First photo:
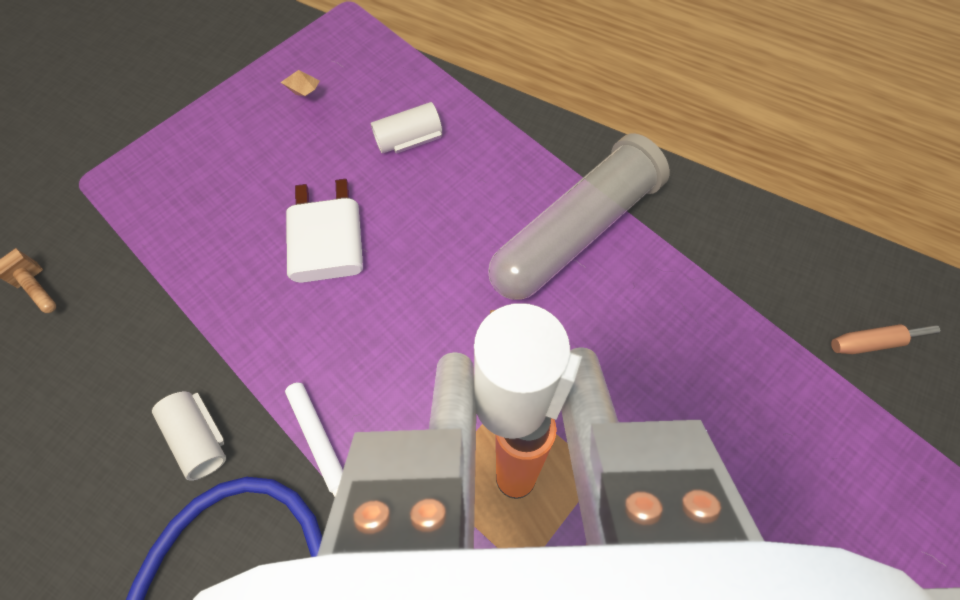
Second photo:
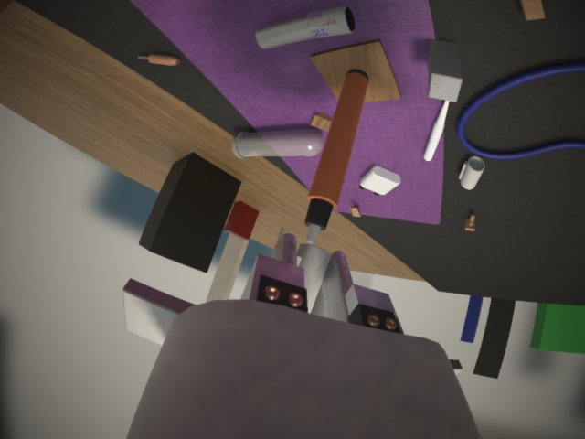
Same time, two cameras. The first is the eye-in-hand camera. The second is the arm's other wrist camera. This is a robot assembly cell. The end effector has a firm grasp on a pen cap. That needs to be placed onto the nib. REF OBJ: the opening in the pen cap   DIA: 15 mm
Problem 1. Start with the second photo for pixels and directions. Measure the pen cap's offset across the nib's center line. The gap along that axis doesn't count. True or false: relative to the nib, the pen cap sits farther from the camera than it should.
True
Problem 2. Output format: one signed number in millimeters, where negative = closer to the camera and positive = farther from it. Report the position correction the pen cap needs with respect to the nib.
-2.4
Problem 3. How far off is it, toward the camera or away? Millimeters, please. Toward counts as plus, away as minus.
-2.4 mm
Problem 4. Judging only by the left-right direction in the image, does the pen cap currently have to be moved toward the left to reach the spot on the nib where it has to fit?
Yes
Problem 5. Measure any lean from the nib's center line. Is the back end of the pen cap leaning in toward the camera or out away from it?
away
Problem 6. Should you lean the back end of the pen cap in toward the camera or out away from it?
toward
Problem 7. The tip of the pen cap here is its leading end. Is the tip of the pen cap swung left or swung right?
It's swung right.
